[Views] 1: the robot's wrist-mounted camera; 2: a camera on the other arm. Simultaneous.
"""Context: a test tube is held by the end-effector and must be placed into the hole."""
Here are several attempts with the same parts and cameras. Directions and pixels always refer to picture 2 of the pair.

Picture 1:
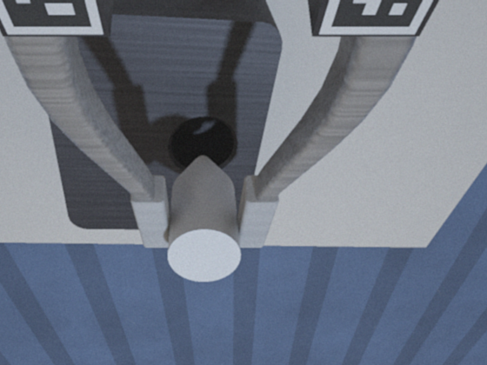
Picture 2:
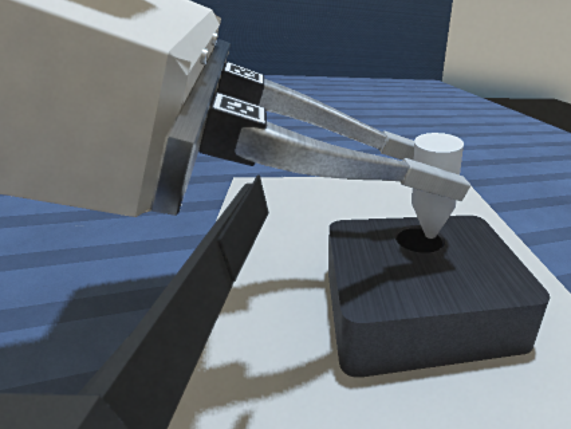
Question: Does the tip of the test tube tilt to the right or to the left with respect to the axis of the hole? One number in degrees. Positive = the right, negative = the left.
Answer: 3

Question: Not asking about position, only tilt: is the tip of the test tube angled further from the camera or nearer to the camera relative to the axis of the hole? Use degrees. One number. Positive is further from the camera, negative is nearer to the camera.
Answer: 6
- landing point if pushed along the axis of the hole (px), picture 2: (430, 237)
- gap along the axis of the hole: 1.3 mm

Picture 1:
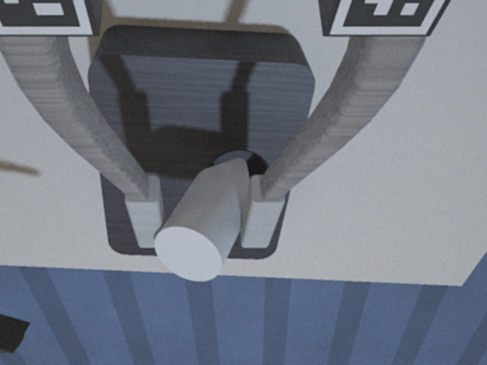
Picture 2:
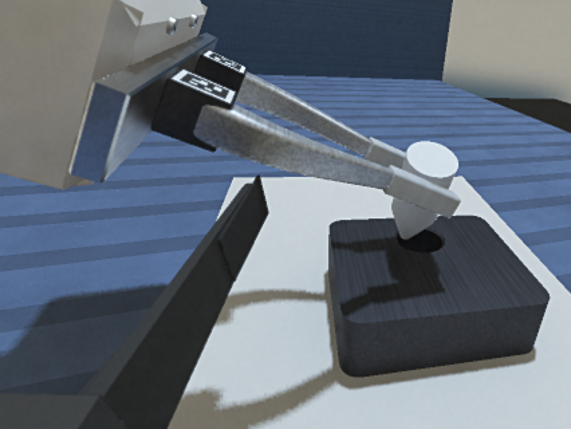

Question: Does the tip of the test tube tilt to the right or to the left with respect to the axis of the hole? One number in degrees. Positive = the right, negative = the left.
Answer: -9

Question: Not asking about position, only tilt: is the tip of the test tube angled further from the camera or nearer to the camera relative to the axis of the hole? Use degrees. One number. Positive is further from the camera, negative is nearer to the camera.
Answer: 20
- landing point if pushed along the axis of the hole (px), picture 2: (404, 239)
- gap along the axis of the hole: 2.7 mm
